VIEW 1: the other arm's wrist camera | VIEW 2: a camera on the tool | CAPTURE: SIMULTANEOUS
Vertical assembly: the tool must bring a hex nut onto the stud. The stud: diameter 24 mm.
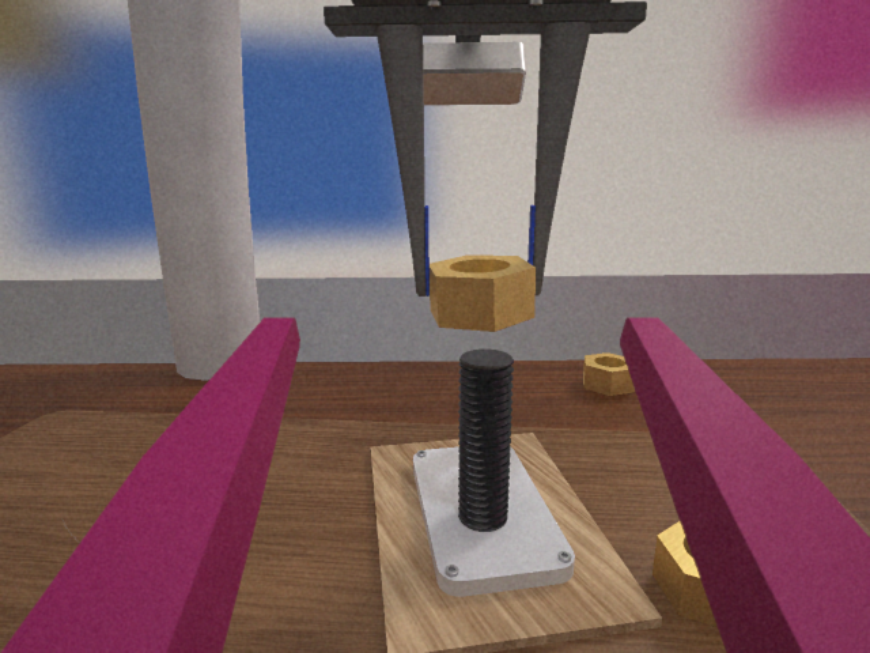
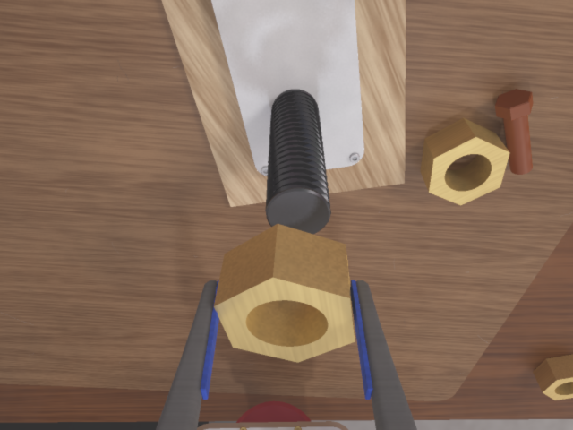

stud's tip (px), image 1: [486, 357]
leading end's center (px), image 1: [480, 314]
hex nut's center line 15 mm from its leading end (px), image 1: [479, 278]
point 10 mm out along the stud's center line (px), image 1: [486, 335]
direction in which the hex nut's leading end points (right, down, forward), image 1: [0.06, 0.94, 0.33]
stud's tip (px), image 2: [298, 215]
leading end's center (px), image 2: [289, 271]
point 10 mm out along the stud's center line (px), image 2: [298, 234]
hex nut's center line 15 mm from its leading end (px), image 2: [287, 309]
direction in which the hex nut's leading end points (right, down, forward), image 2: [0.05, -0.68, 0.73]
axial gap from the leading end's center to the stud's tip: 20.9 mm
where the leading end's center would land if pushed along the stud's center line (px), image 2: [289, 228]
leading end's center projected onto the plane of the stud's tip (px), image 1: [480, 362]

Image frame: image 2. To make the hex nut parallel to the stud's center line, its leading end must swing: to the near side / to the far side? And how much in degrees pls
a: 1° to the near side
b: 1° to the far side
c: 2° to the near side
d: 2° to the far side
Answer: d

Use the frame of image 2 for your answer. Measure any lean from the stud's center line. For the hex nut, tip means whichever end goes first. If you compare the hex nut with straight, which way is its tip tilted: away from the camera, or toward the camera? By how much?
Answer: Toward the camera, 2 degrees

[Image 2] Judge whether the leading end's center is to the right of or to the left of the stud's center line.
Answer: left

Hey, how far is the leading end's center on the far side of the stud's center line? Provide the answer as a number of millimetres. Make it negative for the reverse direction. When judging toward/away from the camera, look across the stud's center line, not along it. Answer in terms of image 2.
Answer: +6.2

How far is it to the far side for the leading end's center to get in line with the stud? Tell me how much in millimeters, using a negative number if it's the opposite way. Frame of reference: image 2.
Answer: -6.2

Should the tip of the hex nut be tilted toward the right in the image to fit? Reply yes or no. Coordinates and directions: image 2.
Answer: no

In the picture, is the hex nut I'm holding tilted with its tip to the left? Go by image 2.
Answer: No
